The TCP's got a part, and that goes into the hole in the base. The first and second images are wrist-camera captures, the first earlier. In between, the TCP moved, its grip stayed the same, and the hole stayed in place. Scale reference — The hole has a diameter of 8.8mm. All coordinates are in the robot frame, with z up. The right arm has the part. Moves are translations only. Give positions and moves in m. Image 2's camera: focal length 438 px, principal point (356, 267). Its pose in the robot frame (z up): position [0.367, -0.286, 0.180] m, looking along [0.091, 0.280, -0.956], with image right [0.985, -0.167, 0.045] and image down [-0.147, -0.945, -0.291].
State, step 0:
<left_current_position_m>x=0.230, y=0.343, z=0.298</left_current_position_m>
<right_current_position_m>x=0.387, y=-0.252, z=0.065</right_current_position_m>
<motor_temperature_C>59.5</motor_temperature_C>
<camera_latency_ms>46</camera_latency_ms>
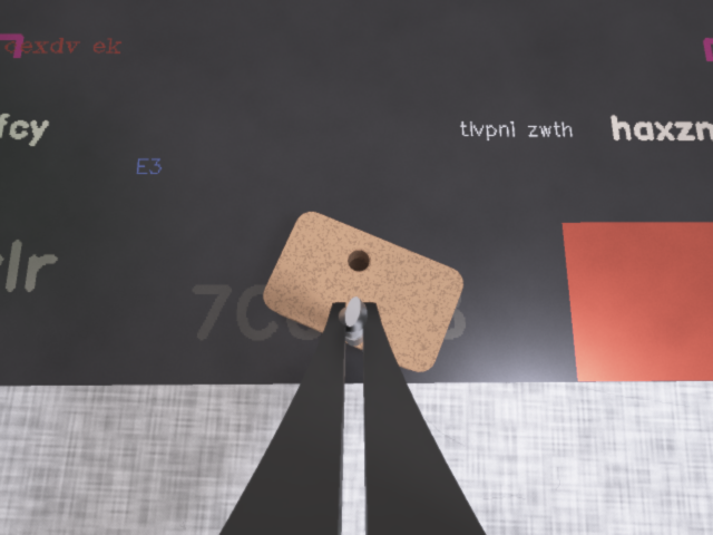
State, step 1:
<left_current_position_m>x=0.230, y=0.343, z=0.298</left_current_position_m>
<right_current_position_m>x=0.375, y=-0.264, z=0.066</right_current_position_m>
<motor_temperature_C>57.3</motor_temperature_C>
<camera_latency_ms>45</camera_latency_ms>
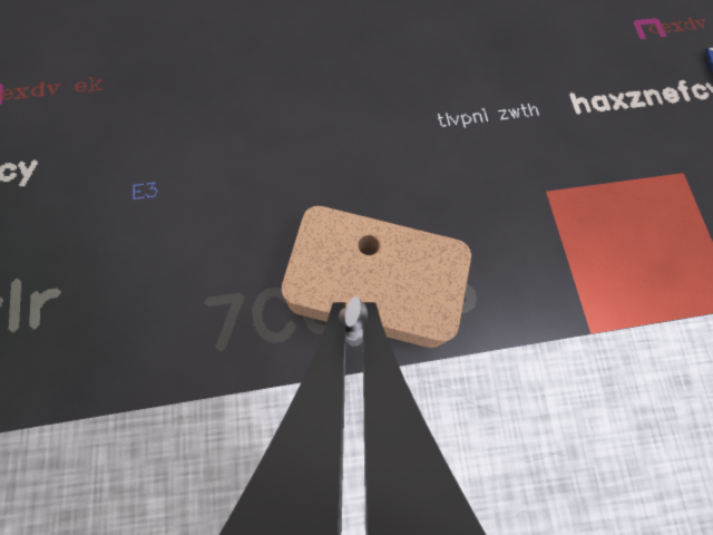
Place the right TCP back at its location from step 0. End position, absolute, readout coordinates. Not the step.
x=0.387, y=-0.252, z=0.065
